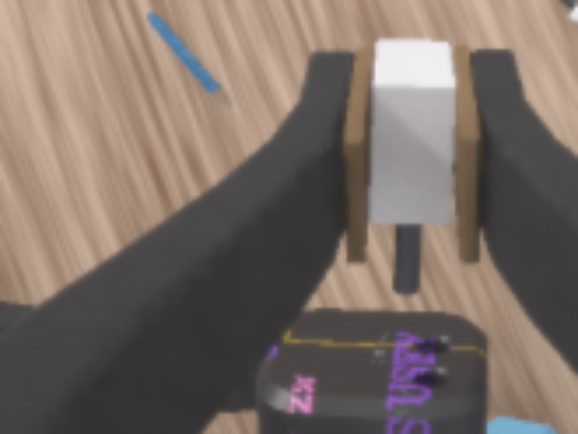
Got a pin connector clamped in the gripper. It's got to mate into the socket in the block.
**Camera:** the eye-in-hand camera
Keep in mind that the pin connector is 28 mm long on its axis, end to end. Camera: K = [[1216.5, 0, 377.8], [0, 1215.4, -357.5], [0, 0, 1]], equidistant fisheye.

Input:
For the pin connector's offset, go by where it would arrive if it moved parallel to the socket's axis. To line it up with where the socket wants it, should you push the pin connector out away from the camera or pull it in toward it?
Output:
Pull in
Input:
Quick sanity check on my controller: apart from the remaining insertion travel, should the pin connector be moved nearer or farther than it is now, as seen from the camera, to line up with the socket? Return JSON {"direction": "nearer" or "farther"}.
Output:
{"direction": "nearer"}
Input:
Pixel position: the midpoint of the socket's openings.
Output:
[432, 360]
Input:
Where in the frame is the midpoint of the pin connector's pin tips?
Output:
[406, 274]
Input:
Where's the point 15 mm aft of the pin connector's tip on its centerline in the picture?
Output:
[410, 165]
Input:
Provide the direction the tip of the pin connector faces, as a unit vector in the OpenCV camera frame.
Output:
[-0.03, 1.00, -0.03]
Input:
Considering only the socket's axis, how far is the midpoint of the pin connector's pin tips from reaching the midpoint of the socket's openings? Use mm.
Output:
11.6 mm
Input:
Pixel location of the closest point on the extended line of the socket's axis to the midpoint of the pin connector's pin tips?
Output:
[432, 281]
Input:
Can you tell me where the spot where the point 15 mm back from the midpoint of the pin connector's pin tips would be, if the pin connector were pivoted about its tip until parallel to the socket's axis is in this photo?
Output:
[406, 164]
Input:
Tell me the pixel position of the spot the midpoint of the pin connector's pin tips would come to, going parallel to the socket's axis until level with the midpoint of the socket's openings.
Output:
[406, 353]
